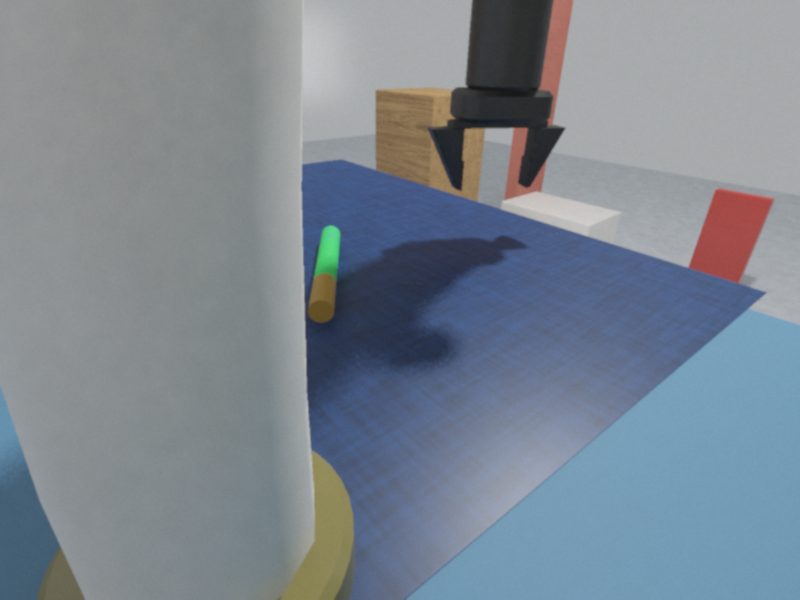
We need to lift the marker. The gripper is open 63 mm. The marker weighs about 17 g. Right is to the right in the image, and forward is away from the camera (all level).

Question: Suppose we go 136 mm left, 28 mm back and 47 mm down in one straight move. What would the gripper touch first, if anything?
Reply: The marker
